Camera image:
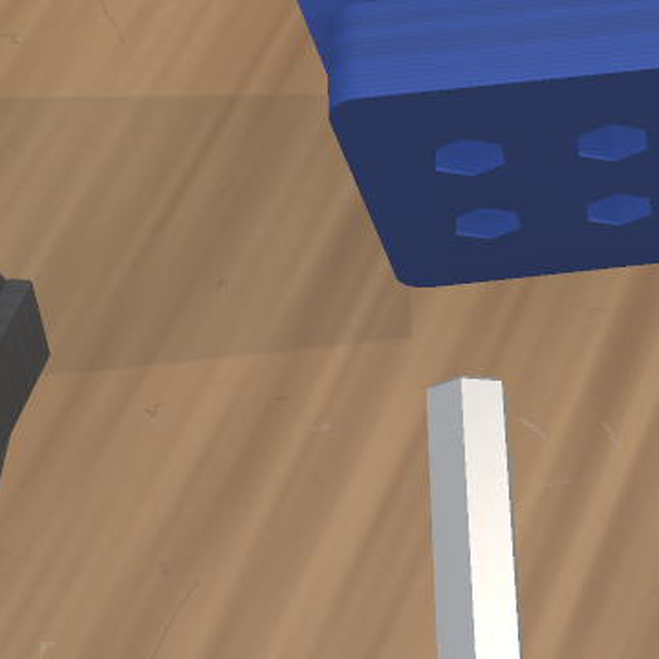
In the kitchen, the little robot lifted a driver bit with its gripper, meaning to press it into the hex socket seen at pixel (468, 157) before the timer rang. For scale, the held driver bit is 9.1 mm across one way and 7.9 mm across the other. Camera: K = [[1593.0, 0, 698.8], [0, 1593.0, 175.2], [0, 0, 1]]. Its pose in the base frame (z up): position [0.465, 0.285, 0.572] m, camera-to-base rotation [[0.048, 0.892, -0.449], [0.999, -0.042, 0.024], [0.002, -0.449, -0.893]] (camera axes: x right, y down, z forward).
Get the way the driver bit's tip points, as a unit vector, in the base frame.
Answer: [-1.00, -0.07, 0.00]
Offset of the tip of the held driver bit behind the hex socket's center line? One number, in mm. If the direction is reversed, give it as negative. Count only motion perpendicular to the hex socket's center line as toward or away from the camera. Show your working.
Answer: Tip at [466, 387], hex socket at [468, 157]
Gap along the axis ≈ 30.7 mm
Pushed straight in, it lands at [452, 135]
Its miss has a component of 23.6 px toward the viewer
Scale that way ≈ 4.07 px/mm
Offset = 23.6 / 4.07 = 5.8 mm
Final answer: -5.8
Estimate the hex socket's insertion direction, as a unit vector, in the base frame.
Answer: [-1.00, -0.07, 0.00]
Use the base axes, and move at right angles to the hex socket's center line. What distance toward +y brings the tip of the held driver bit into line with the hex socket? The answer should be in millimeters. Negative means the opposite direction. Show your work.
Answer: Move to the right ≈ 1.6 mm, along [-0.07, 0.99, -0.10]
Move away from the viewer ≈ 5.8 mm, along [0.01, -0.10, -0.99]
y: 1.6 × 0.99 + 5.8 × -0.1 = 1.0 mm
Final answer: 1.0
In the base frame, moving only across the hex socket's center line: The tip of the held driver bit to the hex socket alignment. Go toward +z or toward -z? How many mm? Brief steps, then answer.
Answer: Move to the right ≈ 1.6 mm, along [-0.07, 0.99, -0.10]
Move away from the viewer ≈ 5.8 mm, along [0.01, -0.10, -0.99]
z: 1.6 × -0.1 + 5.8 × -0.99 = -5.9 mm
Final answer: -z, 5.9 mm
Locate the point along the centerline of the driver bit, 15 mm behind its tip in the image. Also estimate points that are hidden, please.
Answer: [474, 526]
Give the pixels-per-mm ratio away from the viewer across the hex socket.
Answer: 4.0
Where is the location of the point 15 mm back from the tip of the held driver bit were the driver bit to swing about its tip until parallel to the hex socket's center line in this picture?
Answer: [474, 526]
